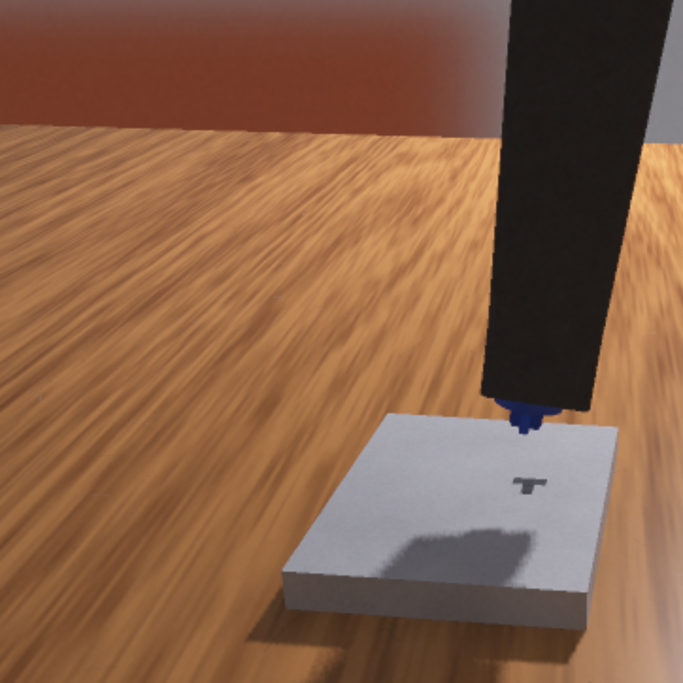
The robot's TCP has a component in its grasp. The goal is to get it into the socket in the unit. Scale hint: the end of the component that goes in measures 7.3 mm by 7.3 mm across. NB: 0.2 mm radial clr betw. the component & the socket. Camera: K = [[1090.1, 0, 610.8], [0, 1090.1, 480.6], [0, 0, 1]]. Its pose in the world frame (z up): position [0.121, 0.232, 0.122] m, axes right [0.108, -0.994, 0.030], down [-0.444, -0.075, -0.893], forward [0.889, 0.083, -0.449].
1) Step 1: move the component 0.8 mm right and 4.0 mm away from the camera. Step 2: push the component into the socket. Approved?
No. Tilt the component's back end 9 degrees left and 3 degrees toward the camera, pivoting on its tip. Turn it 5 degrees clockwise, as seen from its back end. Then make that move, and push it straight in.
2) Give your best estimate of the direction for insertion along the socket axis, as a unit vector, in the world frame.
[0.00, 0.00, -1.00]
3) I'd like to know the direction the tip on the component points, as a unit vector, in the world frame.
[-0.08, 0.15, -0.99]
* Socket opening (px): (528,486)
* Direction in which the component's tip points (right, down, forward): [-0.19, 0.91, 0.38]
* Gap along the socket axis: 15.9 mm
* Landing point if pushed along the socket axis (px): (524,494)
